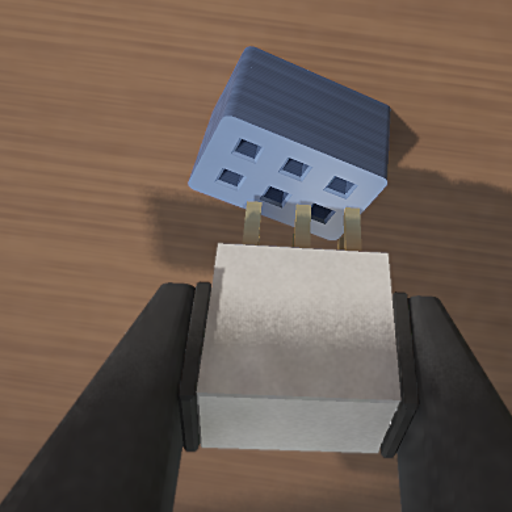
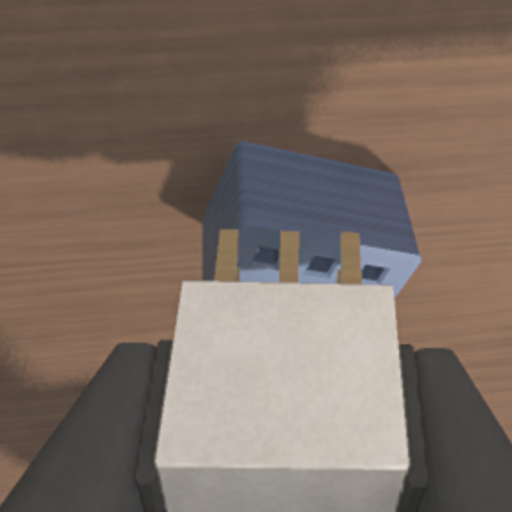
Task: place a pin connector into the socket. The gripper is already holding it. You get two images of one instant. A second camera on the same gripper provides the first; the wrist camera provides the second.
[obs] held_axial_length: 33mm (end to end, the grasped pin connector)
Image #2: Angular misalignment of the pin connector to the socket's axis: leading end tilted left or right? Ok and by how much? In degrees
right, 6 deg
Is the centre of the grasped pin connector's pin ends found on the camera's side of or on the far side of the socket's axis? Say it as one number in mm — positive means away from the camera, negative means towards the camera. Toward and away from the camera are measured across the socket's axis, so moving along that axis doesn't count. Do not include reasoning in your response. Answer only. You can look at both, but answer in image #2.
-9
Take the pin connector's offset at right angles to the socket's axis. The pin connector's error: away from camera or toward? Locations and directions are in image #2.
Toward the camera.
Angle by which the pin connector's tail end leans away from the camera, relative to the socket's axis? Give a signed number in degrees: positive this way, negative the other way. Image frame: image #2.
1
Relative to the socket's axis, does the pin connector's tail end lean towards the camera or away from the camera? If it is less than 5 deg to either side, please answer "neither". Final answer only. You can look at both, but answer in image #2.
neither
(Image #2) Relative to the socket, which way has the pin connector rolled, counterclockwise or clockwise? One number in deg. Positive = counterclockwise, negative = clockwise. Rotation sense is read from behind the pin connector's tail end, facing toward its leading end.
20
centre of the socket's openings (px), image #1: (285, 183)
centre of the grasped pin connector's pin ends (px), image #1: (301, 224)
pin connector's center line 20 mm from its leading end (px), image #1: (297, 336)
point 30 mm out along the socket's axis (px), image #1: (248, 366)
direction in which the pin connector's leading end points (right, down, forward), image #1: [-0.01, -0.67, 0.74]
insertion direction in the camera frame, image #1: [0.10, -0.68, 0.73]
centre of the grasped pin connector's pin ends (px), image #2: (289, 255)
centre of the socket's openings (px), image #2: (311, 284)
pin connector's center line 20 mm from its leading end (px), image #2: (285, 391)
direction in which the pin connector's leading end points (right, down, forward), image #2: [-0.01, -0.67, 0.74]
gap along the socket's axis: 1 mm
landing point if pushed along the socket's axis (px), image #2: (288, 248)
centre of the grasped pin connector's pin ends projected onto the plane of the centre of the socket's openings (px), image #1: (302, 218)
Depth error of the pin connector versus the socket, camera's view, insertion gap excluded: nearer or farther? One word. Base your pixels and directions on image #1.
farther
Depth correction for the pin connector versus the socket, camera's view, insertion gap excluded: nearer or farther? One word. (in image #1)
nearer
